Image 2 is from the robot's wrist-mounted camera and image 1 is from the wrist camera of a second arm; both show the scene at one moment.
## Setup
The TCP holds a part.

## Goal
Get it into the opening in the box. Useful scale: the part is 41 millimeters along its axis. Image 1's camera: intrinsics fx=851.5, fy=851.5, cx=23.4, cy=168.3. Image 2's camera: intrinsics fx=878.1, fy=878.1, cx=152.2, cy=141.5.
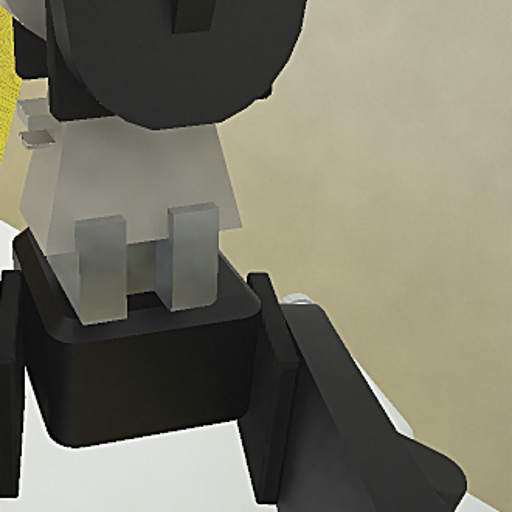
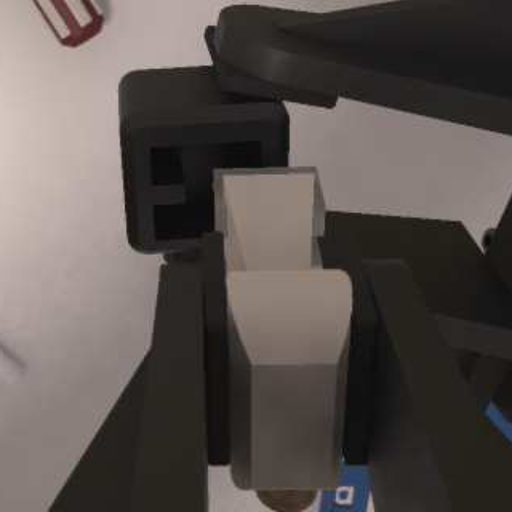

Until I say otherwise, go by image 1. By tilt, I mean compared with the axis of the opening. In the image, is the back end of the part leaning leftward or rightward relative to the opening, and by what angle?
Leftward, 2.0°

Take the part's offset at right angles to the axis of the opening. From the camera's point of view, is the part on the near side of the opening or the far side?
The near side.

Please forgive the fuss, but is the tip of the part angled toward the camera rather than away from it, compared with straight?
Yes

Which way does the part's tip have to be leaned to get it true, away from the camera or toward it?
Away

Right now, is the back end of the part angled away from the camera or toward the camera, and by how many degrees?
Away from the camera, 4.9 degrees
